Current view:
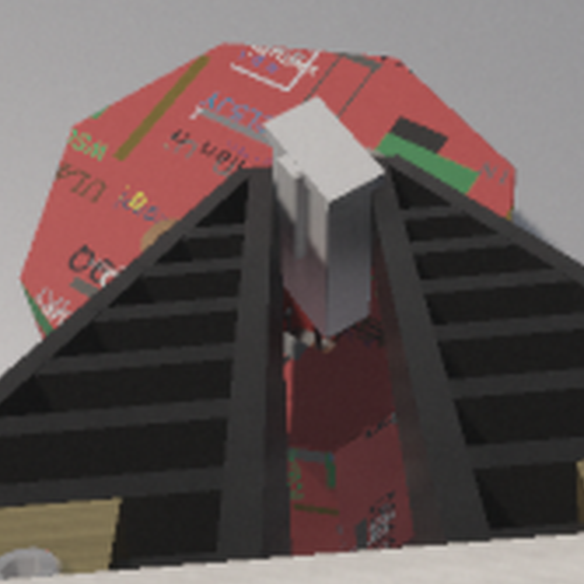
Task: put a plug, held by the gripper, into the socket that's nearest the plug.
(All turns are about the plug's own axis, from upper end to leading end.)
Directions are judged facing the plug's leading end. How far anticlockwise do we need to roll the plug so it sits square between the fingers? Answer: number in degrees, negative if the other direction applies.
+30

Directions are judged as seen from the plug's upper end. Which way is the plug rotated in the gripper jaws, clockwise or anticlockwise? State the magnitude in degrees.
Anticlockwise, 30°

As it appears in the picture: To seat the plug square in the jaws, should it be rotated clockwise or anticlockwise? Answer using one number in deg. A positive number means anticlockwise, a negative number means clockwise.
-30

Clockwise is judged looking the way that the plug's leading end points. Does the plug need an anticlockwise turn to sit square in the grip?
No
